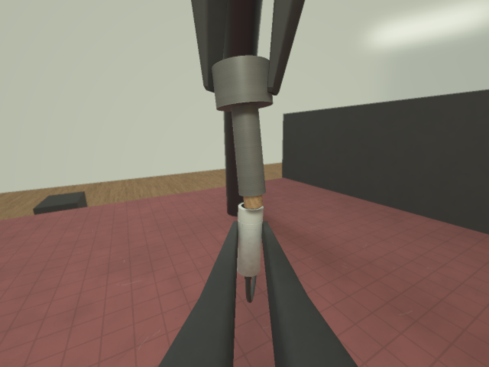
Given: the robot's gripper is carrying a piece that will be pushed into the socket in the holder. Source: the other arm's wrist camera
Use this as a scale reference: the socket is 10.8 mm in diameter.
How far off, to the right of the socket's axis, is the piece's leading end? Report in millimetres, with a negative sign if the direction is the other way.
1.4
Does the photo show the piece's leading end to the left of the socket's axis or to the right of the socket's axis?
right
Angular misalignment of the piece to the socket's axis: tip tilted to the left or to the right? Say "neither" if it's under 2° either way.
right
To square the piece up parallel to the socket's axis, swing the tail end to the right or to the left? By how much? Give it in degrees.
7° right
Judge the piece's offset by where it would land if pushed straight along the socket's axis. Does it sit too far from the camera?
No.
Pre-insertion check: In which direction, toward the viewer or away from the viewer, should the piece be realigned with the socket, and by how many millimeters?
Away from the viewer, 9.8 mm
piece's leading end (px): (253, 206)
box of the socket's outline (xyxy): [241, 202, 260, 209]
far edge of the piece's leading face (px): (253, 203)
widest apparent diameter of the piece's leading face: 18 px
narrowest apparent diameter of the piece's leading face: 5 px
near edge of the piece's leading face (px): (253, 208)
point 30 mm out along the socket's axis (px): (253, 150)
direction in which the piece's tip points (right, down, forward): [0.09, 0.98, 0.20]
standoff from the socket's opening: 3.5 mm
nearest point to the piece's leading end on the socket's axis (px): (251, 199)
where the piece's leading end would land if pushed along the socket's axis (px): (253, 212)
